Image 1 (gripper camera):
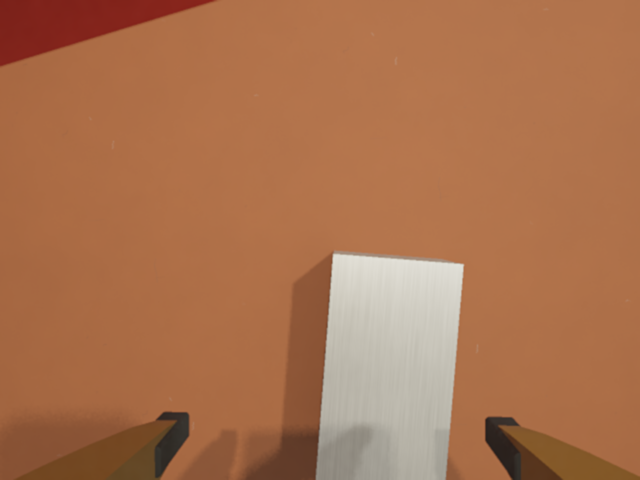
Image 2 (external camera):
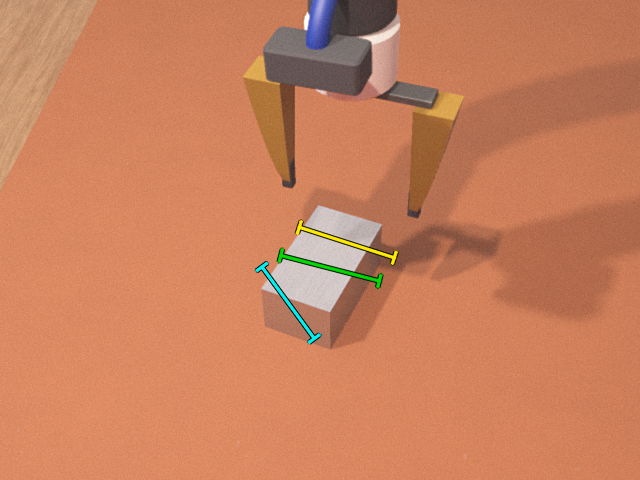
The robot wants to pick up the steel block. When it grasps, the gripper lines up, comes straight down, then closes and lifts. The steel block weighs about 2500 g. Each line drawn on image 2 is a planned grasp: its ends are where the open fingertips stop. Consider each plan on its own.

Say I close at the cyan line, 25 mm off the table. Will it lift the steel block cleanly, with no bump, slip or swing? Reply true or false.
false

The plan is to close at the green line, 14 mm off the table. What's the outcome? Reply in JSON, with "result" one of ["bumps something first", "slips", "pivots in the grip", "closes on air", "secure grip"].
{"result": "pivots in the grip"}

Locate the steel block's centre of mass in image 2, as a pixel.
(324, 274)
